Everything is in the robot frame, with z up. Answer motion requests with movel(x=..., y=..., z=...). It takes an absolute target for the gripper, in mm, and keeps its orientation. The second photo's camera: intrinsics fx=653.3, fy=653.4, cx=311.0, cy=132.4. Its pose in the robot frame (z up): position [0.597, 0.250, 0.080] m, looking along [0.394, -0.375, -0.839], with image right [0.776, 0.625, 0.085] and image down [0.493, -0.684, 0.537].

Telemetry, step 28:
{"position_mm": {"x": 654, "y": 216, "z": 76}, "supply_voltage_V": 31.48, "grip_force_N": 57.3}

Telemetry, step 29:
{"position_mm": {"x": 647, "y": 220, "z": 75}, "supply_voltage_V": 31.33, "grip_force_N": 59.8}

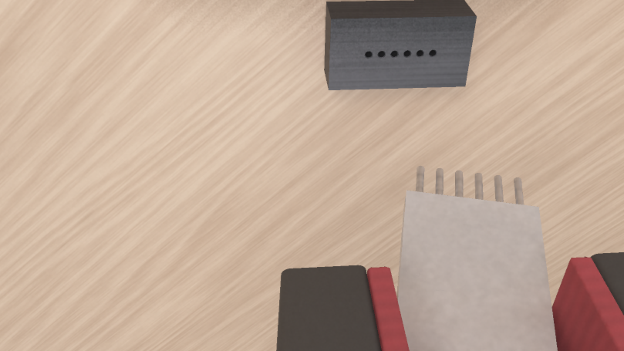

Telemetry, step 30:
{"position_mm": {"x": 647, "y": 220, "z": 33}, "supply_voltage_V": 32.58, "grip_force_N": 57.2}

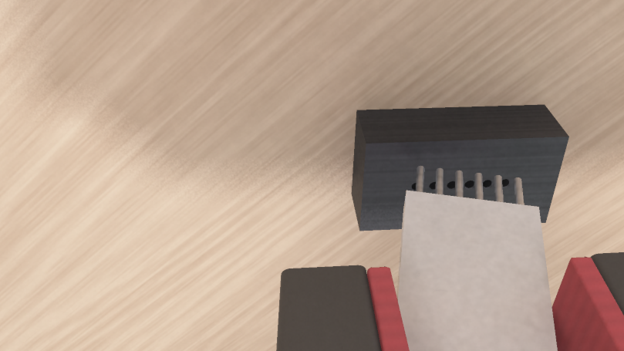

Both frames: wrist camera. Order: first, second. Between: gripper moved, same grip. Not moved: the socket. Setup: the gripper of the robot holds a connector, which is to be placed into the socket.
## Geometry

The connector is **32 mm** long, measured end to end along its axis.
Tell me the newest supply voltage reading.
32.58 V
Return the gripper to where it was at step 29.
movel(x=647, y=220, z=75)
